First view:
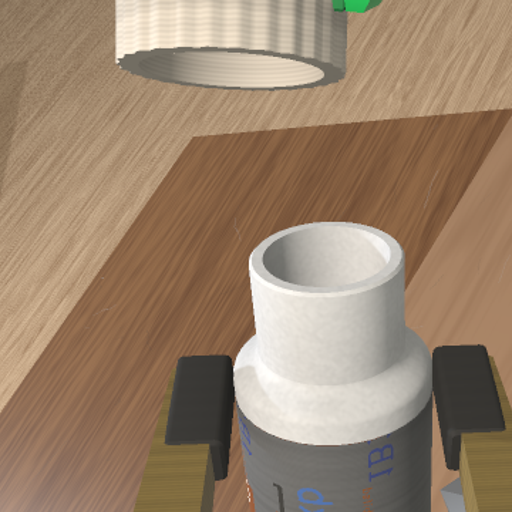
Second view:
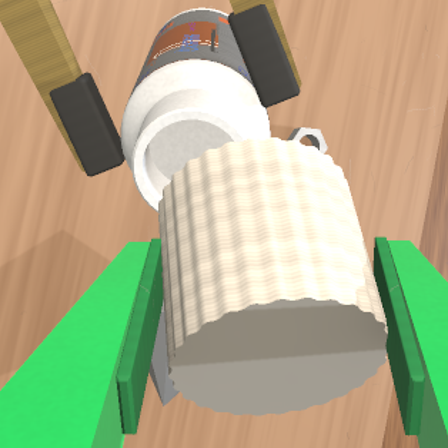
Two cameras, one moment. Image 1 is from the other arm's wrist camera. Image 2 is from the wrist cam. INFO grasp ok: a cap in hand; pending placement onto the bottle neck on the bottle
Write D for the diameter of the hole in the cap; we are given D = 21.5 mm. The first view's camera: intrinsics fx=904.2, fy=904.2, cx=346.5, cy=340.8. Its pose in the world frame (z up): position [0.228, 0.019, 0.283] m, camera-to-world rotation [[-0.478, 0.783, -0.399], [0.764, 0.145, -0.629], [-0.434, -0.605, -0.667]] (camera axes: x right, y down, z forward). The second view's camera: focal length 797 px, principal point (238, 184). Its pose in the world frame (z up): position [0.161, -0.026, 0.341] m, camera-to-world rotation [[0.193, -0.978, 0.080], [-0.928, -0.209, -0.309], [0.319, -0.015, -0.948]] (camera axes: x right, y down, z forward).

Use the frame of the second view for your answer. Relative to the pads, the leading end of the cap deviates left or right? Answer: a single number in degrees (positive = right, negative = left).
-8

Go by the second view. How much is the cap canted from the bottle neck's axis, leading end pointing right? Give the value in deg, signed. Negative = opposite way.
-6

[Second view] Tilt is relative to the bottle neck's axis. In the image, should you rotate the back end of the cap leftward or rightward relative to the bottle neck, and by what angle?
Leftward, 6°

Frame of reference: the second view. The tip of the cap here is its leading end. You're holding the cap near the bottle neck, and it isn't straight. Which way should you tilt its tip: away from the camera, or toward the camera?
away

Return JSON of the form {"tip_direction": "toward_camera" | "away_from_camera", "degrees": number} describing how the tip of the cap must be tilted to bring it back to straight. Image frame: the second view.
{"tip_direction": "away_from_camera", "degrees": 27}

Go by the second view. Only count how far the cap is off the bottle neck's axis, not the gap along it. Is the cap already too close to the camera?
Yes

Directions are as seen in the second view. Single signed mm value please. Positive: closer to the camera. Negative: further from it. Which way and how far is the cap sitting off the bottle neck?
2.9
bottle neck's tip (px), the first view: (326, 254)
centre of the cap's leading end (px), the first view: (232, 71)
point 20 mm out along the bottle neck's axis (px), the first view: (318, 106)
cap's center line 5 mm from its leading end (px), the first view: (233, 27)
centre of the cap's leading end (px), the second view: (253, 206)
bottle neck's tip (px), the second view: (192, 167)
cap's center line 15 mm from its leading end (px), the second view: (269, 296)
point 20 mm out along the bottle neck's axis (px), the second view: (187, 213)
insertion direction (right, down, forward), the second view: [-0.02, -0.35, 0.94]
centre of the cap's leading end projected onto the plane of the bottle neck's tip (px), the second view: (248, 151)
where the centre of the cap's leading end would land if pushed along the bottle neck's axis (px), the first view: (252, 255)

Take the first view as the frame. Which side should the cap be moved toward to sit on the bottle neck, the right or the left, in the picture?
right
